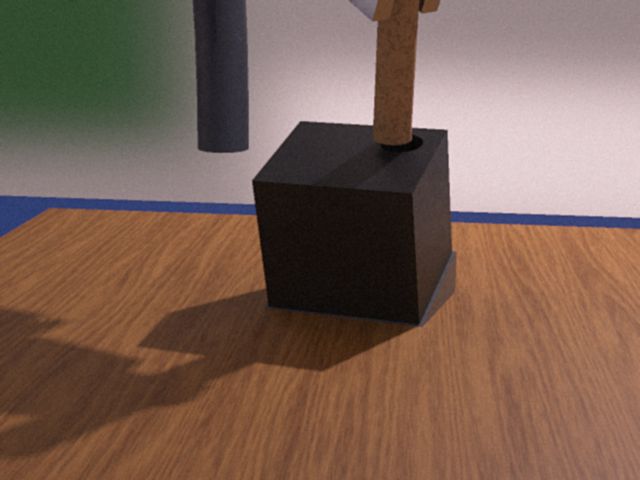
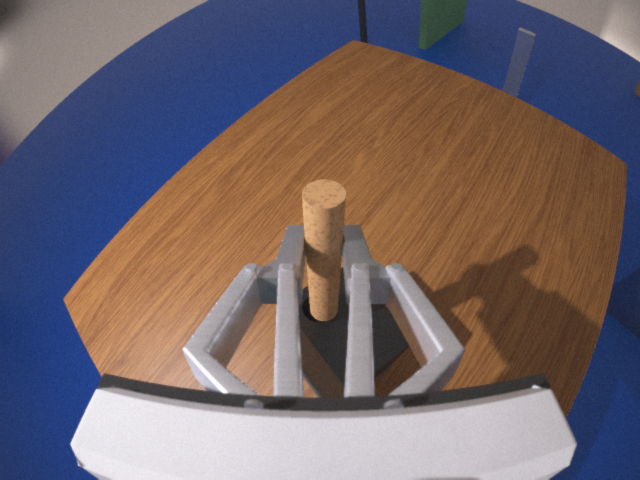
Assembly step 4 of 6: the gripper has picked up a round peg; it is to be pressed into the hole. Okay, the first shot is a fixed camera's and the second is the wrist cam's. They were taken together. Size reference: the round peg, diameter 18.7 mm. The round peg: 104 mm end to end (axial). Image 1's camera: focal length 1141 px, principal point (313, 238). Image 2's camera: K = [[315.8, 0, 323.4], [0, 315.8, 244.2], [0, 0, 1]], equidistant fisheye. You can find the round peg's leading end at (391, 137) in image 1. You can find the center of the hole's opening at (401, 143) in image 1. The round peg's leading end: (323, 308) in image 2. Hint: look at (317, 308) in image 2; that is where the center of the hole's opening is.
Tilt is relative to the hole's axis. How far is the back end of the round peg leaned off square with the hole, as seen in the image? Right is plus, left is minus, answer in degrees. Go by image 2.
-7.5°
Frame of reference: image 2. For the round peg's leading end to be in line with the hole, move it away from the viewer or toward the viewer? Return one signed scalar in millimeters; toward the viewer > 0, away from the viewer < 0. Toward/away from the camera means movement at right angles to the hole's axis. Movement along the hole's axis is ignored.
-1.0
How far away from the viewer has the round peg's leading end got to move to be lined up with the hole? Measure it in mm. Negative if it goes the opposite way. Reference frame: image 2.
1.0
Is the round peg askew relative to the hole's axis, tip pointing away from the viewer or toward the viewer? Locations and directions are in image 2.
away
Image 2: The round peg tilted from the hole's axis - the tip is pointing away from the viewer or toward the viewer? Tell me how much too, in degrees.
away, 2.0°
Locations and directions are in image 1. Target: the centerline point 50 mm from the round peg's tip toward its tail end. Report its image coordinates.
(397, 36)
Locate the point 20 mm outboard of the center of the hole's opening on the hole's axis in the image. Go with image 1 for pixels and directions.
(399, 105)
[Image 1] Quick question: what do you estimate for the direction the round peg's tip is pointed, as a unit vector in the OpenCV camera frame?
[-0.02, 0.90, 0.43]
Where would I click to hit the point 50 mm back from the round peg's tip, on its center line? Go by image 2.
(323, 266)
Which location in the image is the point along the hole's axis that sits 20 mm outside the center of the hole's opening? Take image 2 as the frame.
(320, 293)
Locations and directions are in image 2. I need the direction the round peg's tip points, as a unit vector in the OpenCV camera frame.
[0.00, 0.63, 0.77]
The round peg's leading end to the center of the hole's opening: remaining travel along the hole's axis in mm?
3.6 mm
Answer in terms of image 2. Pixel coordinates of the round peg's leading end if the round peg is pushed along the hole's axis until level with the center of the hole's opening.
(323, 311)
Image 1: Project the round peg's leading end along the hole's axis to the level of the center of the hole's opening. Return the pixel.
(392, 144)
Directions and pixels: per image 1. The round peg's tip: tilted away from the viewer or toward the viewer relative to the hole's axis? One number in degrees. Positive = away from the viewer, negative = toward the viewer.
-4.8
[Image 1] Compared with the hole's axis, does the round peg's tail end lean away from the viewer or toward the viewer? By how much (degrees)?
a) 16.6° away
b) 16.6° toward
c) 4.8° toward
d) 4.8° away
d
